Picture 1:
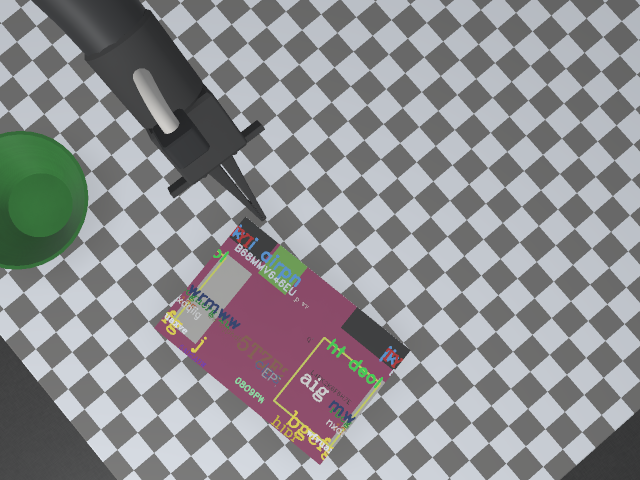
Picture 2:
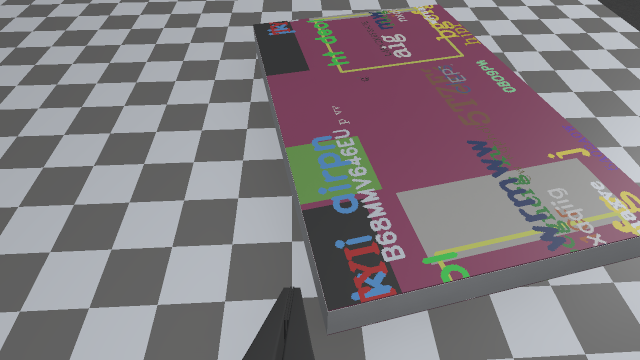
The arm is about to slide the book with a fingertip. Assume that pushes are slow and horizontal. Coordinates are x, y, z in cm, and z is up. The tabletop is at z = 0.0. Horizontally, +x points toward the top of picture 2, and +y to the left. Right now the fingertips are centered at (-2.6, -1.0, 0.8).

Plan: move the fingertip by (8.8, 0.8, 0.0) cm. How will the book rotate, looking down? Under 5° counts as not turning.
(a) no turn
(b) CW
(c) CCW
a
